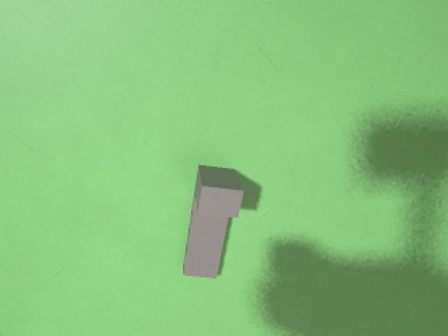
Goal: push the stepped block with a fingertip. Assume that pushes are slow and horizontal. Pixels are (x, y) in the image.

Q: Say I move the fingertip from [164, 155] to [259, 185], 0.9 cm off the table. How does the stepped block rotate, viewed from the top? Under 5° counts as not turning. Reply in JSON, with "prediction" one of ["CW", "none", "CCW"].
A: {"prediction": "CW"}
